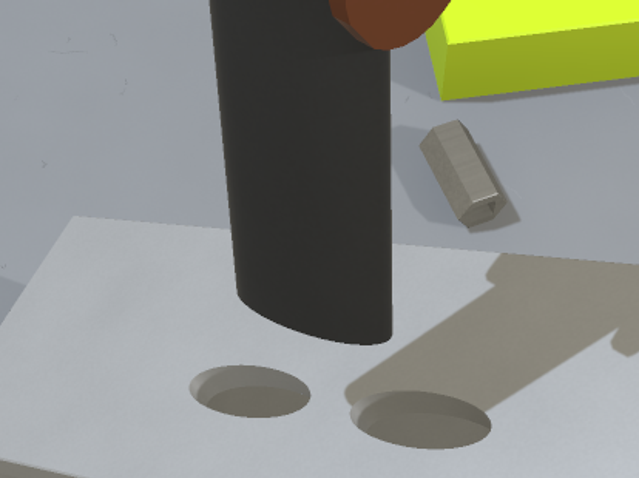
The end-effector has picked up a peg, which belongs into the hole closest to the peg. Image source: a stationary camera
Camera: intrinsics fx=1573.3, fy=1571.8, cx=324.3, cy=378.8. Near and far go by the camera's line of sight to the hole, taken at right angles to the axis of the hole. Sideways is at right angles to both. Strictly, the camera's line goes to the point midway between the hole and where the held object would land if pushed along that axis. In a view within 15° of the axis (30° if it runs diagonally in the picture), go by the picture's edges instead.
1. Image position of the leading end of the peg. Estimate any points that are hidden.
(313, 311)
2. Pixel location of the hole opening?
(418, 419)
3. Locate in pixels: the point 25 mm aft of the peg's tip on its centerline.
(306, 193)
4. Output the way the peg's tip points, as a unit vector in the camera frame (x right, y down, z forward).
[0.04, 0.73, 0.68]
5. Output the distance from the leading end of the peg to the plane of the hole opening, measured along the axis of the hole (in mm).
33.3
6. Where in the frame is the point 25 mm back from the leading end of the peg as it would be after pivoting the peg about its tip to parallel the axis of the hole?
(246, 215)
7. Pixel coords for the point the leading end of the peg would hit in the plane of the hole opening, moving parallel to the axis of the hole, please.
(389, 421)
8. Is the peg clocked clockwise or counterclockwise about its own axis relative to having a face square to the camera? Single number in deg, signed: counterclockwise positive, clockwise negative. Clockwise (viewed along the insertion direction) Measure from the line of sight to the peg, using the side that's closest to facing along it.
-32
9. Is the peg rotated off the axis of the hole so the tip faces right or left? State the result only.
left
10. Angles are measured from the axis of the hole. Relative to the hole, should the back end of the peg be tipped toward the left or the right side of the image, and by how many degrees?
Toward the left side, 24 degrees
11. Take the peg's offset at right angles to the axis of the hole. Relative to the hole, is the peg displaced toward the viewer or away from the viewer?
Away from the viewer
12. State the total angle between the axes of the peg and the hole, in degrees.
24
